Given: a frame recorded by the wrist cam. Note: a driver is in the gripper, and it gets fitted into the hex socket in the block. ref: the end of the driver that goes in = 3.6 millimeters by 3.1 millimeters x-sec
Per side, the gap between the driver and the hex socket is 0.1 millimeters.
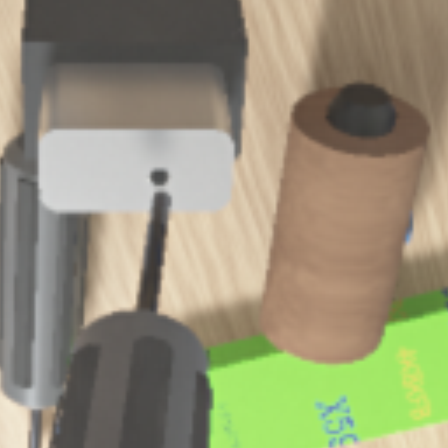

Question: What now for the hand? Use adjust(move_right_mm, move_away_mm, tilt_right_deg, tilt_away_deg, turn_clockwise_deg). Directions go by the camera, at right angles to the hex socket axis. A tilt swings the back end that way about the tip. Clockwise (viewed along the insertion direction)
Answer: adjust(-0.1, 1.2, 6, 1, 8)
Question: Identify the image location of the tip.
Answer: [161, 198]
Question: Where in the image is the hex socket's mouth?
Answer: [159, 178]
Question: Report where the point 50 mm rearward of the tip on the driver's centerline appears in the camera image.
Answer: [136, 387]
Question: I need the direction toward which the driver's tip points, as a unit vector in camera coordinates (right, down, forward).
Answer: [0.10, -0.60, 0.79]
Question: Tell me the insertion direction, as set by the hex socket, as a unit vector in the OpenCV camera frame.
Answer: [0.00, -0.61, 0.79]
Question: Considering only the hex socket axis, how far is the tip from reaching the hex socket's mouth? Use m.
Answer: 0.0084 m
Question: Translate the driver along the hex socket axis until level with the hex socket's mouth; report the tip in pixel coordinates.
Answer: [159, 172]
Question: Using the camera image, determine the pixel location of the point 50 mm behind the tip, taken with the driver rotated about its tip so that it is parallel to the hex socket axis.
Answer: [173, 389]
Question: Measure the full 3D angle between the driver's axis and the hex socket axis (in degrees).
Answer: 6°
